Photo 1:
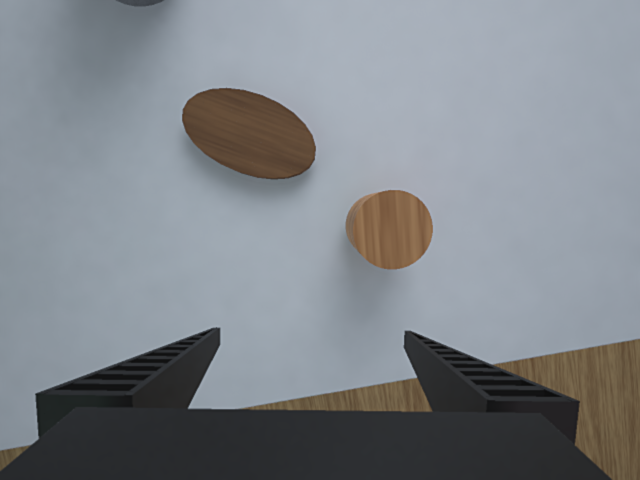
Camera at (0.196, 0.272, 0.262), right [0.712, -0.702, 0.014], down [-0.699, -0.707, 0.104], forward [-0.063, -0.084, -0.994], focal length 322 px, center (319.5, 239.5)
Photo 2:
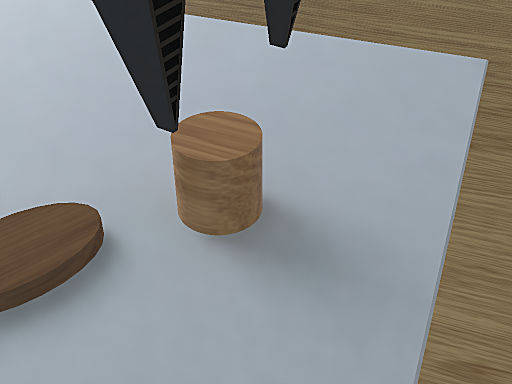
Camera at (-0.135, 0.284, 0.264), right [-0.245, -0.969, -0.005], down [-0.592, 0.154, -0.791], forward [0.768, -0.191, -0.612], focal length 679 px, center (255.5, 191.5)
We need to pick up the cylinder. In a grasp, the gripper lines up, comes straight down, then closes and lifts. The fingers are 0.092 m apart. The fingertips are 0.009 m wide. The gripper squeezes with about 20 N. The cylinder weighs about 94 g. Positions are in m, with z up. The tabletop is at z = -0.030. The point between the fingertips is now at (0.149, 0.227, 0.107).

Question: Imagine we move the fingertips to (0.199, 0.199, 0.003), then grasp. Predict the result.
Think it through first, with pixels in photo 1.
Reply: Open fingertips: (324, 267) and (436, 269)
Their height above the table: 0.033 m
Way in: clear.
The fingers overlap it by 0.026 m from their tips.
They meet a corner or a slope.
That's too steep for friction to hold.
Answer: It slips out as the fingers close.

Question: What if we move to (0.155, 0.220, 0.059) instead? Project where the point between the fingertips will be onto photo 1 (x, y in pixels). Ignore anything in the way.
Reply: (326, 308)

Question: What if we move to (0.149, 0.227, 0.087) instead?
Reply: (313, 323)

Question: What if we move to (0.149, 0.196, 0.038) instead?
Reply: (343, 328)

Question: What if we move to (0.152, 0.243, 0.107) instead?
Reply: (293, 310)
